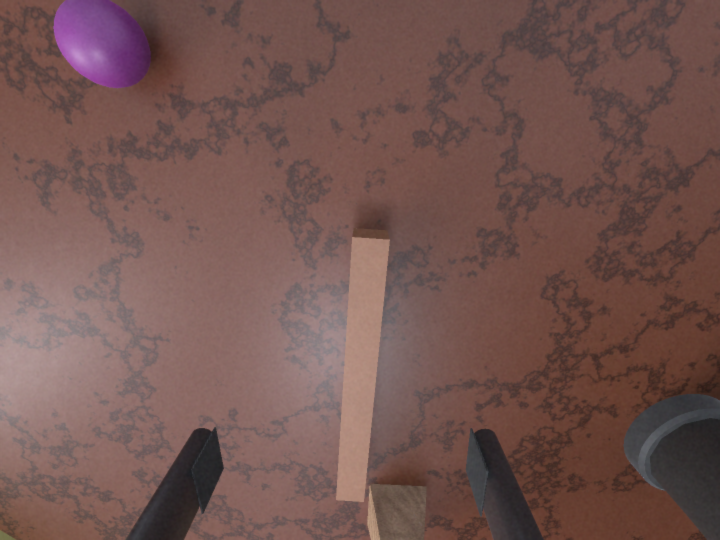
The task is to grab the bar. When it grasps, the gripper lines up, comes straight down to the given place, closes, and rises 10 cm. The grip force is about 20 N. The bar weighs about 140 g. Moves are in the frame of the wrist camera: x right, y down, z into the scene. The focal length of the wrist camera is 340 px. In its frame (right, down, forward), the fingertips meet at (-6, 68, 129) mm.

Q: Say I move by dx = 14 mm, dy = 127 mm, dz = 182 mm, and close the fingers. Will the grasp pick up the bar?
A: Yes.
